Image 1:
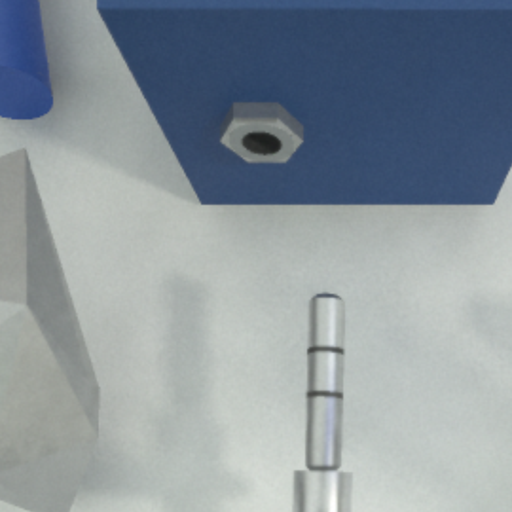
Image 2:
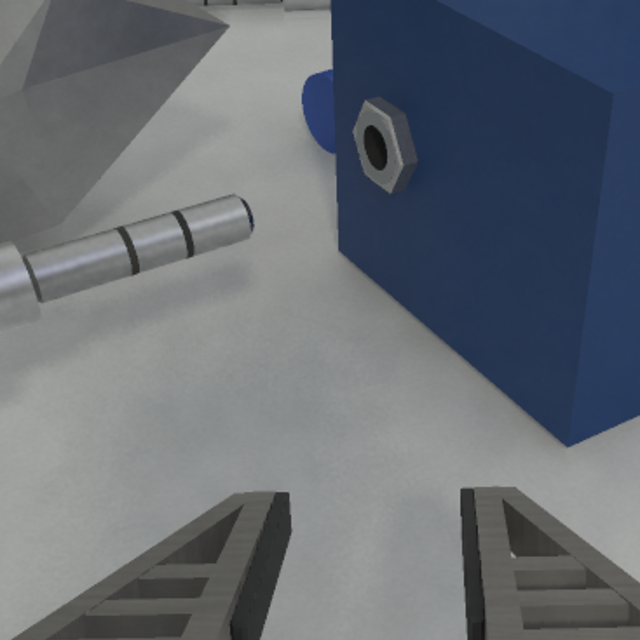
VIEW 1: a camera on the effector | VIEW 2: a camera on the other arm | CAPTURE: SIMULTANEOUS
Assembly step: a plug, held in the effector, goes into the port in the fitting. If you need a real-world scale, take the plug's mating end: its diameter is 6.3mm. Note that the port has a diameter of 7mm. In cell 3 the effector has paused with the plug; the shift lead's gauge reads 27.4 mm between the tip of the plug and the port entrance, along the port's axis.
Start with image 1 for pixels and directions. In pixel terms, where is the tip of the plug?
(327, 297)
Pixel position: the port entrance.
(261, 143)
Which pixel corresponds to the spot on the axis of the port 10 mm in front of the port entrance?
(261, 200)
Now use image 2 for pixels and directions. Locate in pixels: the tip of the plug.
(246, 215)
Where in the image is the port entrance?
(375, 147)
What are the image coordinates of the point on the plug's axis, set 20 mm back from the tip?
(103, 258)
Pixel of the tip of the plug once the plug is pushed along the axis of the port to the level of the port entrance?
(417, 167)
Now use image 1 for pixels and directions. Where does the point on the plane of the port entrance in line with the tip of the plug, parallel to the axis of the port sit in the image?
(327, 138)
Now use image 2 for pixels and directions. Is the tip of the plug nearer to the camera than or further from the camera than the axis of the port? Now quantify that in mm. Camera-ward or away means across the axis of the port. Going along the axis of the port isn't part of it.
Nearer, 10.8 mm
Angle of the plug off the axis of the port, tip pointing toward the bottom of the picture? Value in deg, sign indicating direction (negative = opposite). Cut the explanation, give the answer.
-1.1
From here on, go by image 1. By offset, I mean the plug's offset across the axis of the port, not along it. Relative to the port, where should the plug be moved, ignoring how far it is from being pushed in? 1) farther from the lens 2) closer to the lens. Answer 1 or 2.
1
